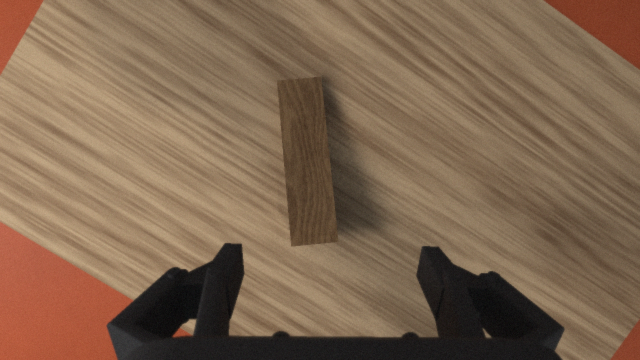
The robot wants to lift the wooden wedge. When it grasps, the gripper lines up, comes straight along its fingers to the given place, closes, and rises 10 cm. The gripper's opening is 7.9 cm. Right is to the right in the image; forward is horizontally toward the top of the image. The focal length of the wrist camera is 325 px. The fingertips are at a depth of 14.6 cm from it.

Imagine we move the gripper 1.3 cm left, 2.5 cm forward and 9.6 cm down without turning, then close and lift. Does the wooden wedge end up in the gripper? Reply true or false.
true

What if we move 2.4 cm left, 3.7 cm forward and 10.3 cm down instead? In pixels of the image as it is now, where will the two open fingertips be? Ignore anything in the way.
(238, 168) and (343, 170)

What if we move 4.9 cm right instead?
(352, 258) and (524, 261)

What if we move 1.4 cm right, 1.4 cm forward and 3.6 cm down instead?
(282, 213) and (423, 215)

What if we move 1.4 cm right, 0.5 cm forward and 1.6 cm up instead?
(270, 260) and (466, 263)

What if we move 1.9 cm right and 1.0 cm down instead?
(288, 252) and (452, 255)

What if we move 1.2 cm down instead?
(248, 251) and (410, 253)

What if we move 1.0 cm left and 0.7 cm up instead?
(214, 265) and (400, 267)

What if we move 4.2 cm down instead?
(258, 236) and (395, 238)
